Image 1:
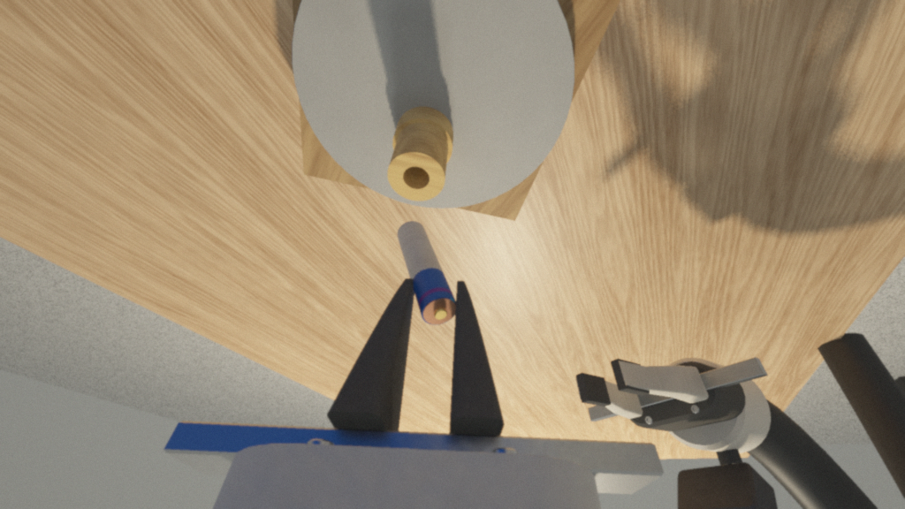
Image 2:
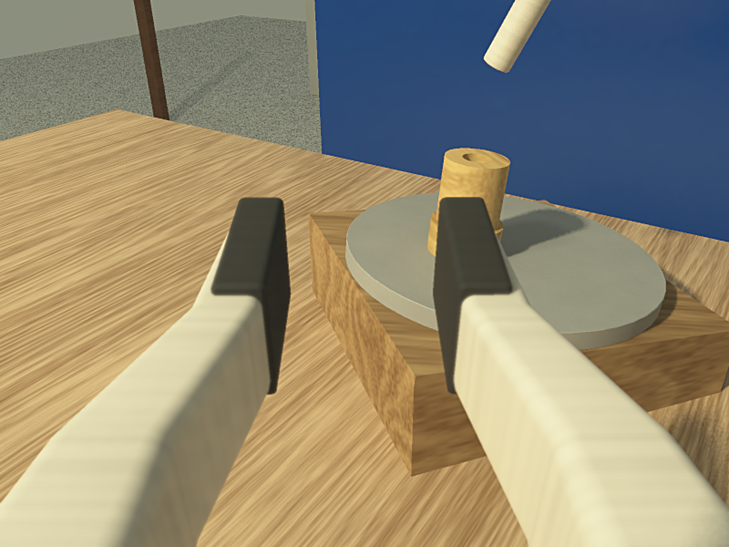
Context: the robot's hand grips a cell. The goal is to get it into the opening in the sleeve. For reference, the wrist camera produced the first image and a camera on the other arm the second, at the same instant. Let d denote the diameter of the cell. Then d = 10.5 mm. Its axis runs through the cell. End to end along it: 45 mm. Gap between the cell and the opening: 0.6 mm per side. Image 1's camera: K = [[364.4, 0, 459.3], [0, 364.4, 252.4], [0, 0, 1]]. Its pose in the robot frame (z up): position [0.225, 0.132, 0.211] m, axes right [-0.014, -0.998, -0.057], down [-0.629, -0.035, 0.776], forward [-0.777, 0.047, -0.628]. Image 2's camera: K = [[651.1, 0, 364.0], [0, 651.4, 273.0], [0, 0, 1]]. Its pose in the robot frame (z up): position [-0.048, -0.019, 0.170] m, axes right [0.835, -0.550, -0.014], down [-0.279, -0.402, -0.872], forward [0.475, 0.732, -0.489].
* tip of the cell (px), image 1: (411, 232)
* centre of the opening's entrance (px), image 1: (416, 178)
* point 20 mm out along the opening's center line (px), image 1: (410, 206)
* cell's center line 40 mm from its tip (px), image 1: (436, 302)
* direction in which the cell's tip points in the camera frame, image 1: [-0.29, -0.54, 0.79]
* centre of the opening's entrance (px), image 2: (477, 158)
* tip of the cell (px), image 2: (496, 65)
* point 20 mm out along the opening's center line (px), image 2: (485, 106)
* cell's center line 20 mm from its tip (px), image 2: (526, 12)
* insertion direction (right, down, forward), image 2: [-0.08, 0.88, 0.46]
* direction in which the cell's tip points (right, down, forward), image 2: [-0.40, 0.72, 0.56]
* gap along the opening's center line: 35 mm
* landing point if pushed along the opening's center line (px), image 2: (480, 159)
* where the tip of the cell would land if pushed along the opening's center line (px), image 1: (421, 178)
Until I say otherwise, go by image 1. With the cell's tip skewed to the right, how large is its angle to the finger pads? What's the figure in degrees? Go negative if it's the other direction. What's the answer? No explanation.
-18
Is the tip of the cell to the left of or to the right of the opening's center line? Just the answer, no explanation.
right
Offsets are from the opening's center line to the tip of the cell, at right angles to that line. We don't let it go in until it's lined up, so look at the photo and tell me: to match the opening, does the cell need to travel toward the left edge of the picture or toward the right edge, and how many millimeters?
Toward the left edge, 2 mm
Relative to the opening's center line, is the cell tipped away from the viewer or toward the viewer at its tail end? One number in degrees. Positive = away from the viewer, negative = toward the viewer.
-15
